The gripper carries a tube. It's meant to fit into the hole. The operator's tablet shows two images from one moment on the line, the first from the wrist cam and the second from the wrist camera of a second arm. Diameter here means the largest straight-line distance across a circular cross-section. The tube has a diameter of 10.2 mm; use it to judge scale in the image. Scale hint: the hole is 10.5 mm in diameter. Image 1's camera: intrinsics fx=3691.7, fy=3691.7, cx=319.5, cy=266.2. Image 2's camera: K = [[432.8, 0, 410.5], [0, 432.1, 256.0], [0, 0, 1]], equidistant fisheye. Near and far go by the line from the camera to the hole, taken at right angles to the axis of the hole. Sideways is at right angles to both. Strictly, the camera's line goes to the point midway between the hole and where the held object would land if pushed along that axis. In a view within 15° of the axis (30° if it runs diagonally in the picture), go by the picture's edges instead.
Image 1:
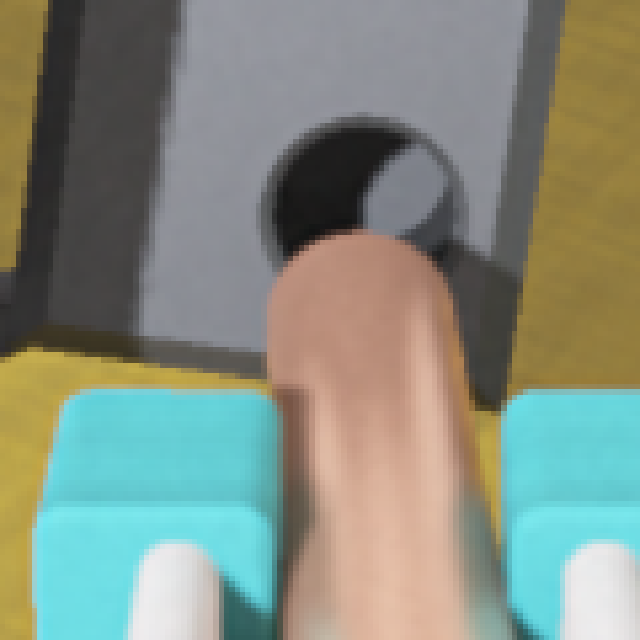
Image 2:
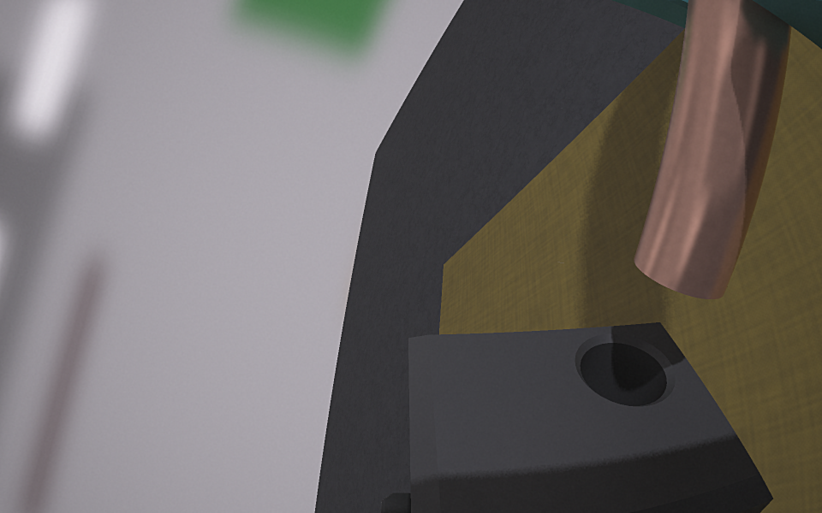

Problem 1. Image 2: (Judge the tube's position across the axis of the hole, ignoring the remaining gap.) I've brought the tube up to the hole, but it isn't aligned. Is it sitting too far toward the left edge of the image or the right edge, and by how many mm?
The right edge, 2.3 mm

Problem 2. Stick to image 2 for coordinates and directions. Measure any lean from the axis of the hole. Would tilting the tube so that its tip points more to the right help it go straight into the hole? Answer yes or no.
yes

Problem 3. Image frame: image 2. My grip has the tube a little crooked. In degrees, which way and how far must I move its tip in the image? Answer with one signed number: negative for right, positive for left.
-3°

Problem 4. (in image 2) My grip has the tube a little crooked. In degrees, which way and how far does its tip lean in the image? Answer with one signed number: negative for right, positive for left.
3°

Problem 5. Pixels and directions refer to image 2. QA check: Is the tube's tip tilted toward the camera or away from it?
The tip is tilted 7° toward the camera.

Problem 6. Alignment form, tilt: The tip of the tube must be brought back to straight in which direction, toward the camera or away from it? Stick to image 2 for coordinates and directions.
The tip must be brought back 7° away from the camera.

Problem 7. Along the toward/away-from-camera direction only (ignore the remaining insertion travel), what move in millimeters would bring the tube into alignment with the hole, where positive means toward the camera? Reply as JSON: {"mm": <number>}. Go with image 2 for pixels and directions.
{"mm": 2.2}

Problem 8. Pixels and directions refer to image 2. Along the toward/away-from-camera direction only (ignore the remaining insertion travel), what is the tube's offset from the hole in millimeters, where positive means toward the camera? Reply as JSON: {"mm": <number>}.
{"mm": -2.2}

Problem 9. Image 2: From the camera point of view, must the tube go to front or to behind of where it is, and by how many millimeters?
To front, 2.2 mm
